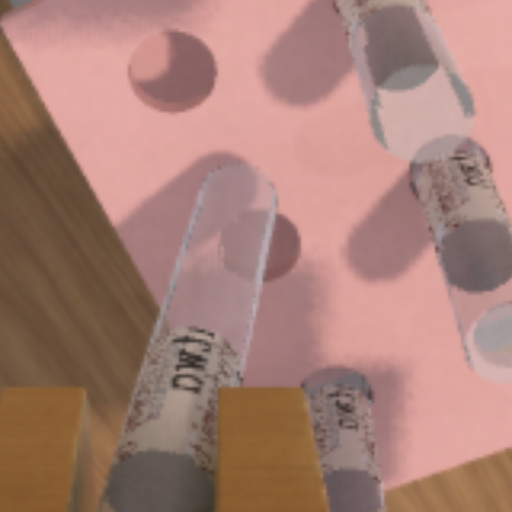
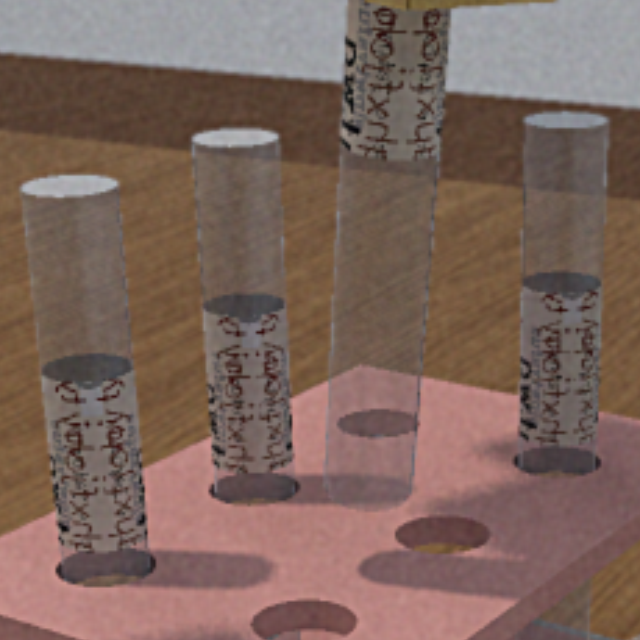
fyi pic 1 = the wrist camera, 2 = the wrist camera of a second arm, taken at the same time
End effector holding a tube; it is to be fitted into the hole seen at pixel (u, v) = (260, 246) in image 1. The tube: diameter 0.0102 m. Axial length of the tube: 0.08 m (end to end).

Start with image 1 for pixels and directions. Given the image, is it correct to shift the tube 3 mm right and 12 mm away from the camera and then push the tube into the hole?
Not yet. Tilt the tube's back end 7° right, pivoting on its tip. Then make that move, and slide it straight in.
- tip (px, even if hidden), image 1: (239, 195)
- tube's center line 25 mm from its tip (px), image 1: (213, 294)
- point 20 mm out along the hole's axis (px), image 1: (262, 319)
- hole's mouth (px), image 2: (442, 534)
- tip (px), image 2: (367, 492)
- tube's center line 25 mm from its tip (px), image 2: (381, 283)
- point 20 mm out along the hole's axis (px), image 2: (442, 375)
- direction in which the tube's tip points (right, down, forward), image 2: [-0.07, 0.84, 0.54]
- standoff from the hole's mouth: 9 mm
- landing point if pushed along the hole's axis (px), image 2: (369, 566)
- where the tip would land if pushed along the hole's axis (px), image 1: (239, 167)
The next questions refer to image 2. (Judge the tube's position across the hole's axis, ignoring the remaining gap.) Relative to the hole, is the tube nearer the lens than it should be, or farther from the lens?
Nearer
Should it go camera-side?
No.
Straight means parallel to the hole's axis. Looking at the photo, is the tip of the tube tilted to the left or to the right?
To the left.
